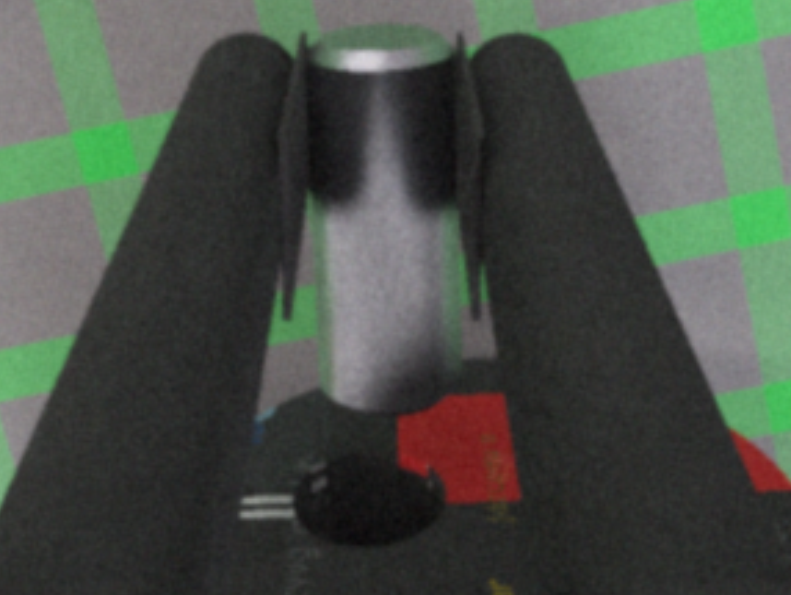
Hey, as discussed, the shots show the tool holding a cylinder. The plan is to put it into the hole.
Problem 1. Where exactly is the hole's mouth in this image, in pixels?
(369, 496)

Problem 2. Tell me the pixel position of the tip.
(391, 386)

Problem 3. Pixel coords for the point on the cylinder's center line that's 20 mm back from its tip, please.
(385, 229)

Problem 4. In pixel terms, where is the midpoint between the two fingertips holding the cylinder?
(381, 108)

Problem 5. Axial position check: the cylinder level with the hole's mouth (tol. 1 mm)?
No

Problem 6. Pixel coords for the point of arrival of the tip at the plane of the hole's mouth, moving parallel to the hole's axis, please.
(394, 471)

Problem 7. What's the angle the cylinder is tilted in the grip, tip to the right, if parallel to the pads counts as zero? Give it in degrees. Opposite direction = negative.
2

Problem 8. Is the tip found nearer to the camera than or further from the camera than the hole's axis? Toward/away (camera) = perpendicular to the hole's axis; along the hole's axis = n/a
Further

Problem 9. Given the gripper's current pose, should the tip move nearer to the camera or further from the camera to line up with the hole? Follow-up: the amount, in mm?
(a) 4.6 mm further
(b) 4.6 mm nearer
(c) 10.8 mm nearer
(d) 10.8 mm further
b
